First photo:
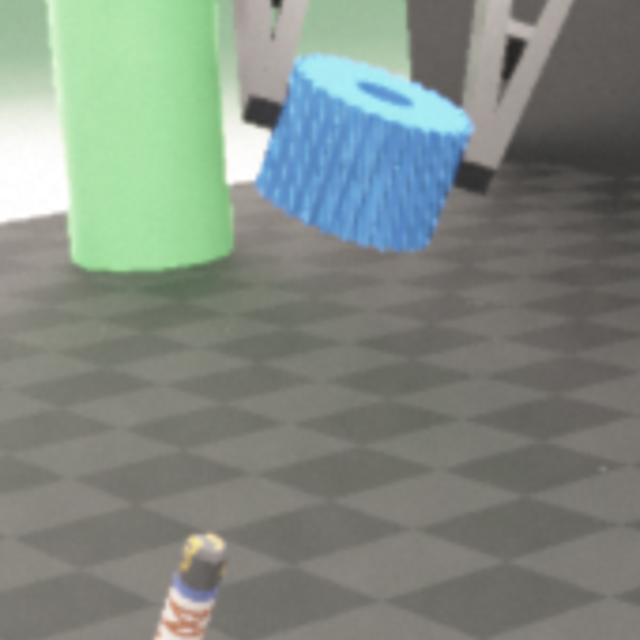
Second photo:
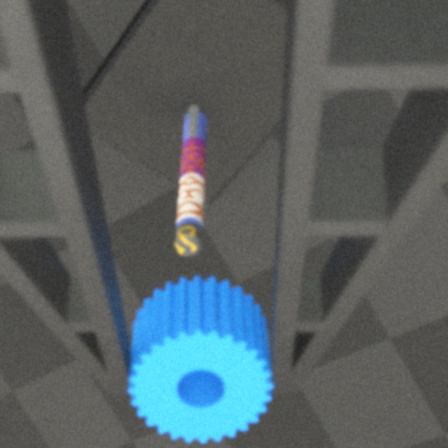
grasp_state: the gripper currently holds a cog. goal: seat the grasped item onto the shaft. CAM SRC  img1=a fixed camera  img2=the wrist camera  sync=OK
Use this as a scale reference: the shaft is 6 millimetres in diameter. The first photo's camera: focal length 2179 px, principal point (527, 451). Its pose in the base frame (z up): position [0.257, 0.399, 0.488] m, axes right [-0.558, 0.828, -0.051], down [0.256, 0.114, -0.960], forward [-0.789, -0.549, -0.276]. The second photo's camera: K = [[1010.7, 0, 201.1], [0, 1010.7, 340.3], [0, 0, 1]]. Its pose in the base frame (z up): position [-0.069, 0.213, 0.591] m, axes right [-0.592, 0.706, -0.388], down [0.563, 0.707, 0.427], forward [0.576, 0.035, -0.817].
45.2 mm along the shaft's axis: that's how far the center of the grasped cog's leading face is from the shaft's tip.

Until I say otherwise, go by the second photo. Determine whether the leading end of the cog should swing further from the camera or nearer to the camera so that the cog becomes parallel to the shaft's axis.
nearer

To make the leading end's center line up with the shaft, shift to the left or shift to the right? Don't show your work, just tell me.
left

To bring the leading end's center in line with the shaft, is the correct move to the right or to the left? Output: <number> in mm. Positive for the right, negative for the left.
-3.3

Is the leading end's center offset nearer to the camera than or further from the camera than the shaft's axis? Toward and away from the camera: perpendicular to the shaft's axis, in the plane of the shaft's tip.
nearer

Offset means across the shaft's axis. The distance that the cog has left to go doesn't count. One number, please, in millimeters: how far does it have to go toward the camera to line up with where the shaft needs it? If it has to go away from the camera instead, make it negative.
-16.5 mm
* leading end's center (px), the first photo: (342, 210)
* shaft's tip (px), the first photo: (209, 543)
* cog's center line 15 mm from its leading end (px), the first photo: (380, 105)
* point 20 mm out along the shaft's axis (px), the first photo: (249, 421)
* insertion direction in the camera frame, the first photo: [-0.33, 0.81, 0.48]
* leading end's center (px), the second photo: (200, 332)
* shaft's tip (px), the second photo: (188, 248)
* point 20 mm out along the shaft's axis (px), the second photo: (184, 307)
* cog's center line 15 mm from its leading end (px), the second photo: (200, 383)
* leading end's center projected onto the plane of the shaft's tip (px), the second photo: (206, 188)
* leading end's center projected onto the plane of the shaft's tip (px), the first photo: (251, 487)

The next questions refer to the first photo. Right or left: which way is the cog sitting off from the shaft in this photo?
right

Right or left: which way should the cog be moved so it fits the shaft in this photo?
left

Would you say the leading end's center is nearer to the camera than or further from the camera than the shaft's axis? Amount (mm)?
further, 16.6 mm

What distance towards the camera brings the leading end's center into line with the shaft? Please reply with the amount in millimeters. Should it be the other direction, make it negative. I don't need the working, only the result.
16.6
